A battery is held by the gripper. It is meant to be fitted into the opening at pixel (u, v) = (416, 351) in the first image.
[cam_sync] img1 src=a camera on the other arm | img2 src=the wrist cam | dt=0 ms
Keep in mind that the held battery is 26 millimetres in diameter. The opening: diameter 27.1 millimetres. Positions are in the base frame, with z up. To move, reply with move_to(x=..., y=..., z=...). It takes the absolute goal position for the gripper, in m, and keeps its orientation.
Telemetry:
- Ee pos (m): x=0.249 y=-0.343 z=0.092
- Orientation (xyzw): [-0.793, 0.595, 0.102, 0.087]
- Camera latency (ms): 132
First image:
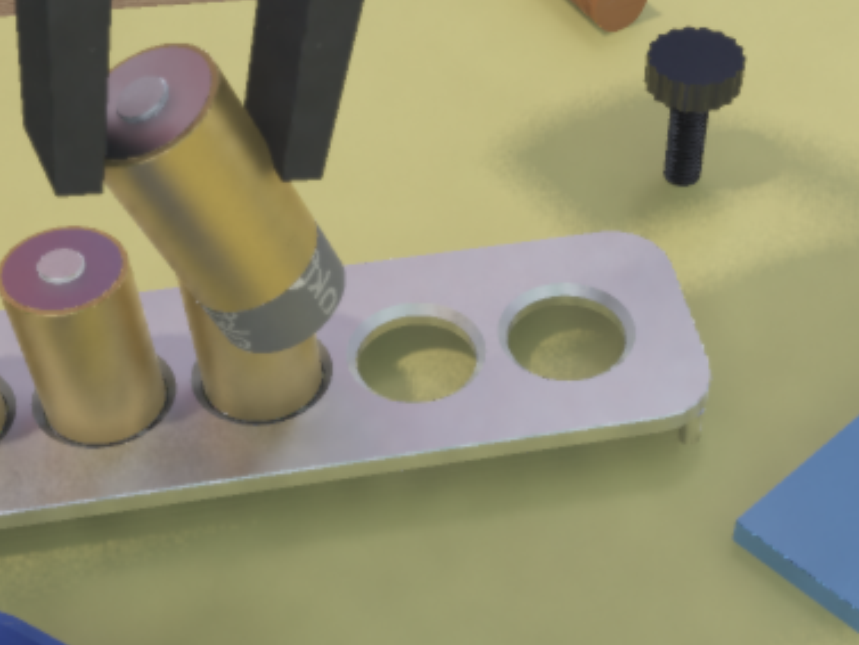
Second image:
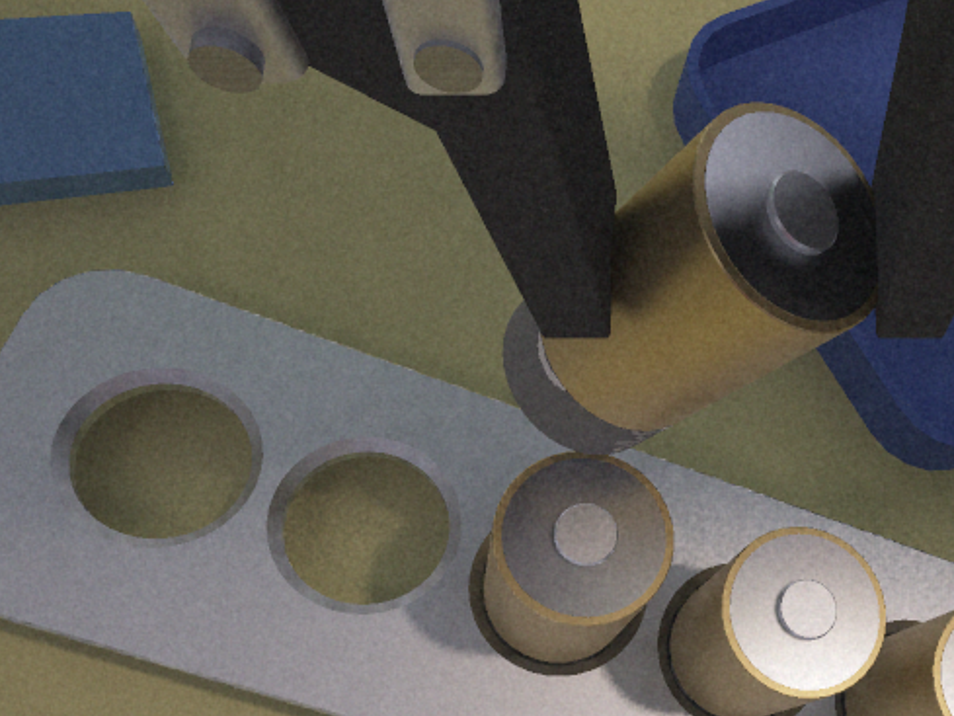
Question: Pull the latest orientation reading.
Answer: [-0.793, 0.595, 0.102, 0.087]

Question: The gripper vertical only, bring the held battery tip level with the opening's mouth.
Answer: move_to(x=0.249, y=-0.343, z=0.051)

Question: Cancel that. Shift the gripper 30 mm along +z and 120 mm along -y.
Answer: move_to(x=0.249, y=-0.463, z=0.122)
